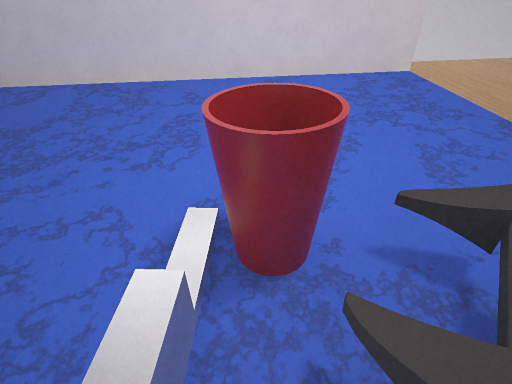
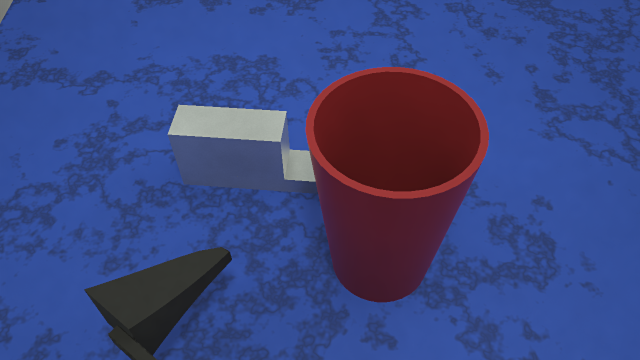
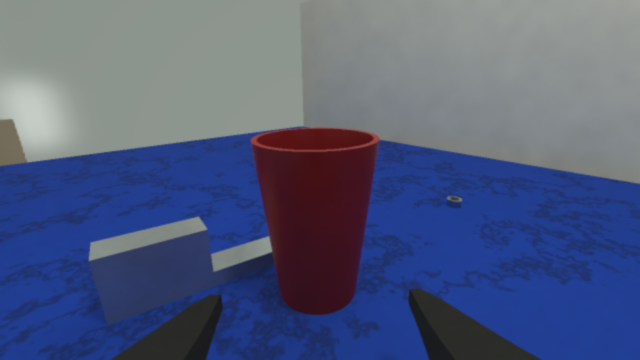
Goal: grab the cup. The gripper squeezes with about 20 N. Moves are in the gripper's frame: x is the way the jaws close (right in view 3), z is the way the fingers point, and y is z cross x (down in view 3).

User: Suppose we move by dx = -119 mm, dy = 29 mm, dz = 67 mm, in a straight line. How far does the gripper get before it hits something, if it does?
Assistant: About 91 mm

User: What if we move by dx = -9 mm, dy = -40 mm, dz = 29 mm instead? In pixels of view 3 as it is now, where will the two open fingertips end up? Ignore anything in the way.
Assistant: (211, 198) and (381, 195)
